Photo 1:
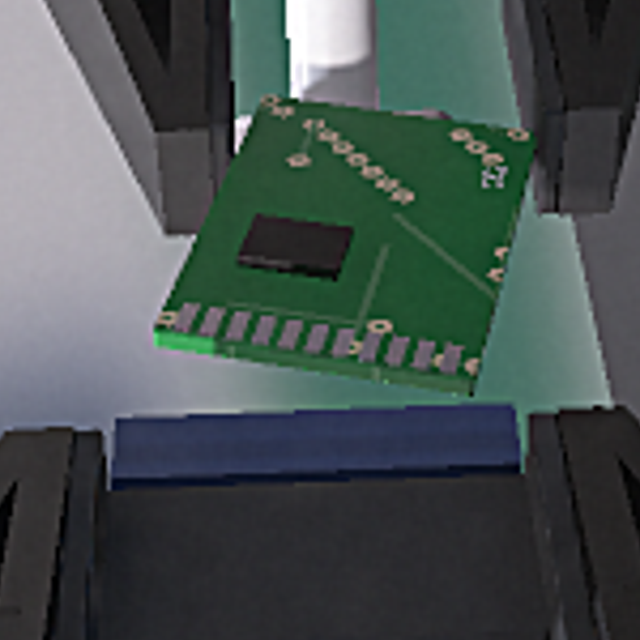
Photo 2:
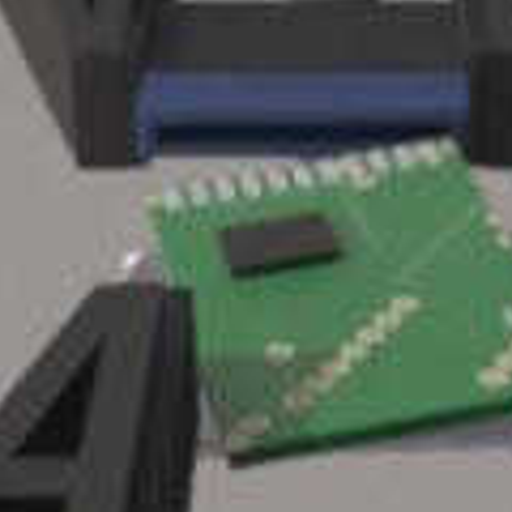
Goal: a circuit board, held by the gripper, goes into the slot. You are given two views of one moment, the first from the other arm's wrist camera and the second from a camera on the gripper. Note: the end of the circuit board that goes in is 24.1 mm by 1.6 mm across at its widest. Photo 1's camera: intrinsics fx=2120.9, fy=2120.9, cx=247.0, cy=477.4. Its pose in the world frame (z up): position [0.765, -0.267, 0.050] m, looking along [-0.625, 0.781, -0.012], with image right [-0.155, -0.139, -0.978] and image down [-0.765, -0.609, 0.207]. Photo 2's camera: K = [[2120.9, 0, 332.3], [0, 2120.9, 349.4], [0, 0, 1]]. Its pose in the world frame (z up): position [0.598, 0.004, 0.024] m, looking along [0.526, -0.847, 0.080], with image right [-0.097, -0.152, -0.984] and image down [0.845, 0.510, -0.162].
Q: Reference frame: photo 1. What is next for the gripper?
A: Tilt the circuit board's tail end 13.2 degrees left, pivoting on its tip. Roll it 4.2 degrees clockwise, as seen from its tail end. Shift the circuit board 2.0 mm to the near side. Then guide it straight in.

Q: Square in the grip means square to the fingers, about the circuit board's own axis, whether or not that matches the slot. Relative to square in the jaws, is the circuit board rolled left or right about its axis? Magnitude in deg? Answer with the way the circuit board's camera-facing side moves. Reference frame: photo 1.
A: right, 4.4 degrees
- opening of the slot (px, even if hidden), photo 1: (314, 433)
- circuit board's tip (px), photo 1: (310, 364)
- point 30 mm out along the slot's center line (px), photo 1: (306, 201)
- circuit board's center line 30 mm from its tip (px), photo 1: (384, 160)
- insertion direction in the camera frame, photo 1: [0.00, 0.63, -0.77]
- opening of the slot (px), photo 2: (302, 134)
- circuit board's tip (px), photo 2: (297, 172)
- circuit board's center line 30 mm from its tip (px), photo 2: (390, 369)
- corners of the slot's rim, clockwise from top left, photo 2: (153, 124), (452, 123), (451, 144), (154, 145)
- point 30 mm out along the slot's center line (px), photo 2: (292, 323)
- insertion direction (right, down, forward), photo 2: [0.01, -0.53, 0.85]
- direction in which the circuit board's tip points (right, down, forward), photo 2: [-0.22, -0.50, 0.84]
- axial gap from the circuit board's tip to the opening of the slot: 10.8 mm
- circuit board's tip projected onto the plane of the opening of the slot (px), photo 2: (301, 112)
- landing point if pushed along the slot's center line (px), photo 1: (314, 456)

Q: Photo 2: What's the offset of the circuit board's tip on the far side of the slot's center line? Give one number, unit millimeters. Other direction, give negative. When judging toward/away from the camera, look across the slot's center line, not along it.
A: -2.0

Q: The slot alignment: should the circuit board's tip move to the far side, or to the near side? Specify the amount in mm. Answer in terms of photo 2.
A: far side, 2.0 mm
